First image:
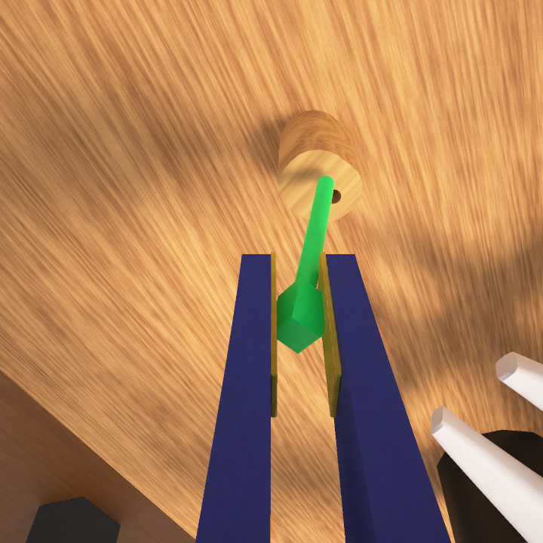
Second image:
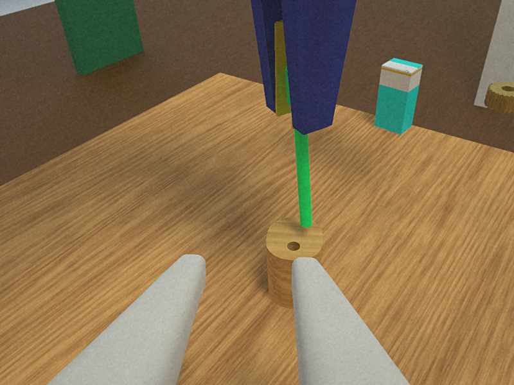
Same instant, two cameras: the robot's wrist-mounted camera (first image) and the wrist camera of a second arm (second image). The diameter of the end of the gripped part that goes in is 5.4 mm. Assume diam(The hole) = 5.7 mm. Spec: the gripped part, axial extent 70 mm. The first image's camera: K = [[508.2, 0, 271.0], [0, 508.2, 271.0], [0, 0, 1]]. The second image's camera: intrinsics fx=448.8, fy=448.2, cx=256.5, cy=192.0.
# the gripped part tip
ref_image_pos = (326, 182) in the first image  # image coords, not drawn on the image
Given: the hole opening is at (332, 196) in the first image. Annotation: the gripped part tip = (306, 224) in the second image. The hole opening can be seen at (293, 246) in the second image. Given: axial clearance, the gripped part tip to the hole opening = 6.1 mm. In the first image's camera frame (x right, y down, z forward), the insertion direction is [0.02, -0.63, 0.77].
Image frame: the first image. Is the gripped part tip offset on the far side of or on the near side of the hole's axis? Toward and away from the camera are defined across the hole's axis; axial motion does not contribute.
Near side
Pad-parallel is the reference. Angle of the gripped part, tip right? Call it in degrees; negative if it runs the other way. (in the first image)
+10
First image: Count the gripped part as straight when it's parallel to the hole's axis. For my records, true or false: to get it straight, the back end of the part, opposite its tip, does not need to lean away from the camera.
False
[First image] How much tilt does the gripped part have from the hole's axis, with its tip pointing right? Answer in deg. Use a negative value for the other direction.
+9
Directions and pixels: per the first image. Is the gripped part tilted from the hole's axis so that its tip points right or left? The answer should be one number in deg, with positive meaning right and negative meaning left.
+9
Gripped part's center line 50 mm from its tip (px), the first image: (306, 279)
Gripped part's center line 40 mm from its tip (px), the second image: (301, 140)
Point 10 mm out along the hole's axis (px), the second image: (293, 229)
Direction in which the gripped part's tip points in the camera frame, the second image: [0.10, 0.87, 0.48]
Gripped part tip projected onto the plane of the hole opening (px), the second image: (306, 234)
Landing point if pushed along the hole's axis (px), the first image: (325, 173)
